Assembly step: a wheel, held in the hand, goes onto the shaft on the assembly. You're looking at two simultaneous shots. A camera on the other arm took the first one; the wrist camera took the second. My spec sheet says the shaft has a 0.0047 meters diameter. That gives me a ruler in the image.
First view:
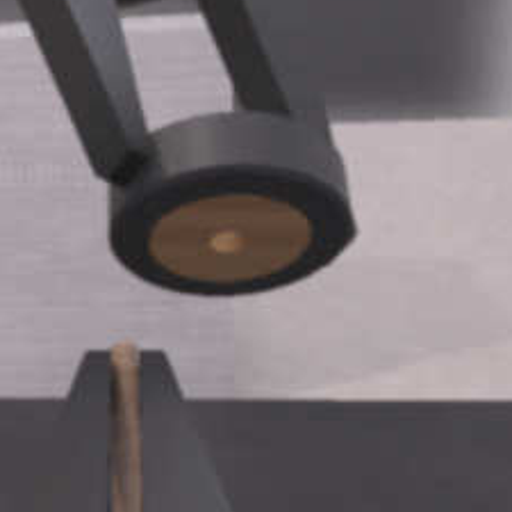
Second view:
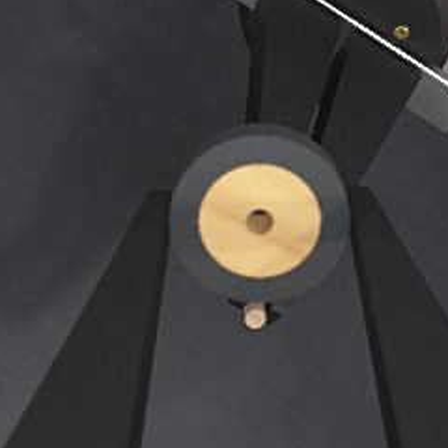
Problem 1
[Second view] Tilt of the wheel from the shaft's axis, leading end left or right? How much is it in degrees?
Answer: Right, 4°
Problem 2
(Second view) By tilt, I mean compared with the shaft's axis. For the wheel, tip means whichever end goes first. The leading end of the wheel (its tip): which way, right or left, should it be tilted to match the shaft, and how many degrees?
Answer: Left, 4°
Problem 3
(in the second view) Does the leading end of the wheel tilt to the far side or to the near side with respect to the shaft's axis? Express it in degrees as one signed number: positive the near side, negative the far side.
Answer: +1
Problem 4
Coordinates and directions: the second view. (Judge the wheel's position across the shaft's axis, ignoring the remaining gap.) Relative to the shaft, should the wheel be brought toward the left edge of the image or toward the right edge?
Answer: It should be brought toward the left edge.
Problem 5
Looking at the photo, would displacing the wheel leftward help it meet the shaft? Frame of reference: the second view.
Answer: Yes
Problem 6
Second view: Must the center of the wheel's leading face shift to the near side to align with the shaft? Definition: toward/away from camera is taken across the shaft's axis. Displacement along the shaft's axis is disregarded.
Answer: No
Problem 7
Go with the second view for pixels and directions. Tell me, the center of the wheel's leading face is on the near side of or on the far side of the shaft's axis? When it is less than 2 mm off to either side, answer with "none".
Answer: Near side
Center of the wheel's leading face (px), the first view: [229, 242]
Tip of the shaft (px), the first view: [123, 347]
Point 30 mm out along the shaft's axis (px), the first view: [118, 198]
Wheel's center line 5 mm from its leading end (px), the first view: [227, 214]
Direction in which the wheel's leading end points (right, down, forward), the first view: [0.00, 0.88, -0.48]
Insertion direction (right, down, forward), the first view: [0.03, 0.90, -0.43]
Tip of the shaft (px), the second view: [255, 319]
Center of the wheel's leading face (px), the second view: [259, 203]
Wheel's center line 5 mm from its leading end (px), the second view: [259, 213]
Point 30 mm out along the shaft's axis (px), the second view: [264, 400]
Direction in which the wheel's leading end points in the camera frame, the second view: [-0.01, -0.26, 0.97]
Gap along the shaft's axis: 6 mm
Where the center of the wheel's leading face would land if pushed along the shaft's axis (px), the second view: [257, 194]
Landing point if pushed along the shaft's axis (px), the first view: [232, 278]
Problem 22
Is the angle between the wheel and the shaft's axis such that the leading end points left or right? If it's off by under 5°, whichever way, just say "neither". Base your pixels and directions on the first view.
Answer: neither
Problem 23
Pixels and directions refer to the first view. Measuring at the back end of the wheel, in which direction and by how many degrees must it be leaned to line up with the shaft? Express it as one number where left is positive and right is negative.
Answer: +2°
